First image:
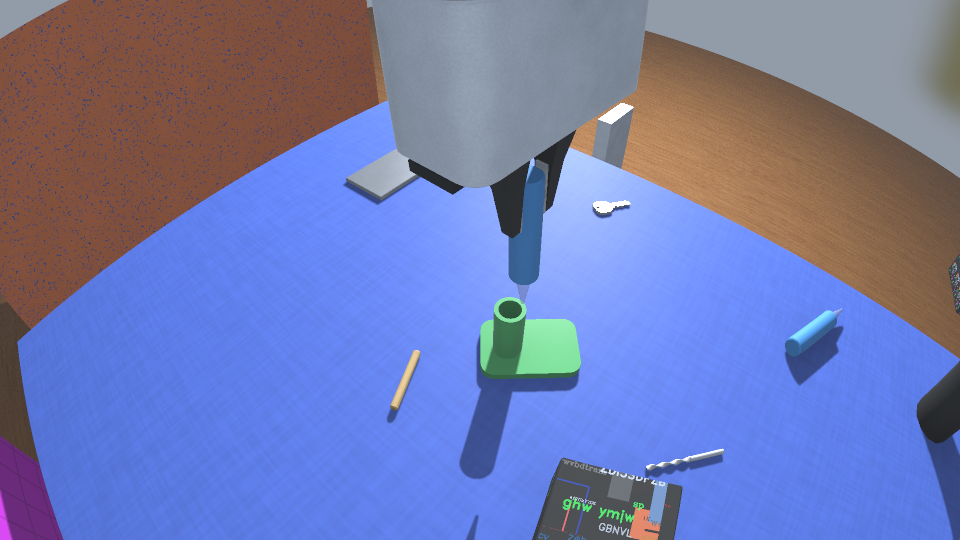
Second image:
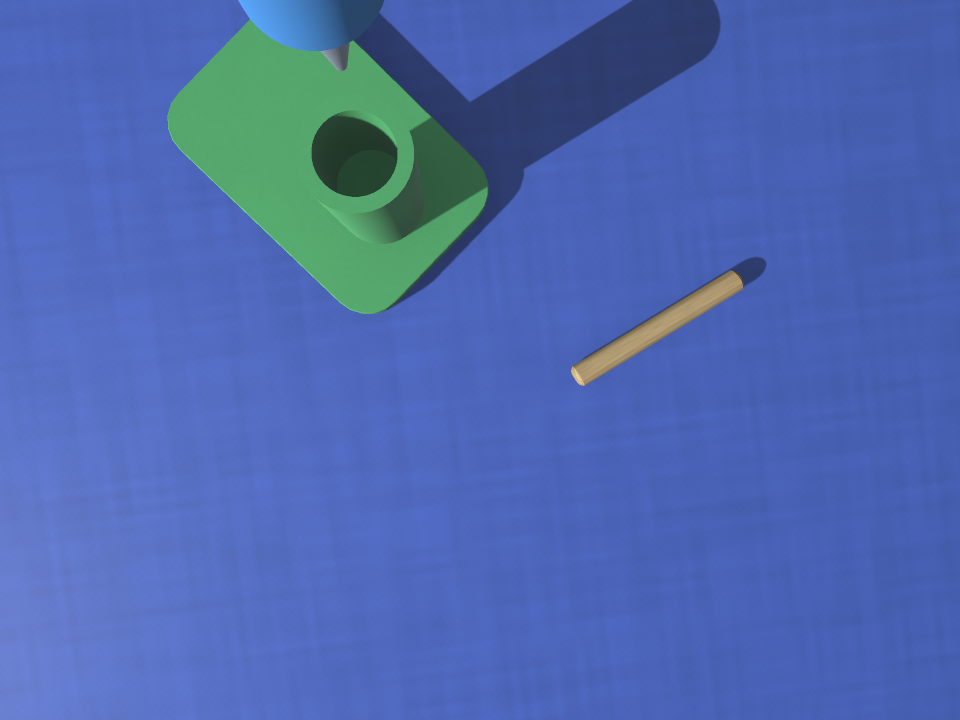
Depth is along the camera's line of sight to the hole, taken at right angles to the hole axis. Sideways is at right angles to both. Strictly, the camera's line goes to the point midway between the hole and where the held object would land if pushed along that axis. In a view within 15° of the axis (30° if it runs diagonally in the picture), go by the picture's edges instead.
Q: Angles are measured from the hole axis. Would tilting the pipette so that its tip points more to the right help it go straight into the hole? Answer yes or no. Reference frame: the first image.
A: no
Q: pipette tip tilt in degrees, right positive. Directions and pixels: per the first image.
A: 2
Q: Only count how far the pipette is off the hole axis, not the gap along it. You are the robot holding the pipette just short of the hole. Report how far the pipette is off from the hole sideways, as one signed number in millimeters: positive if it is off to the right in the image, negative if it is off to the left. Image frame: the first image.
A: +7.6 mm
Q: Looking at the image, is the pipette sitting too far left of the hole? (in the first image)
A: No
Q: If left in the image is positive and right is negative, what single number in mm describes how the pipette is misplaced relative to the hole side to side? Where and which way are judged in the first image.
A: -7.6 mm
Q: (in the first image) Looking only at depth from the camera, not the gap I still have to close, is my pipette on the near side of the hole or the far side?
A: It's on the near side.
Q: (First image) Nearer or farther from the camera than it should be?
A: nearer
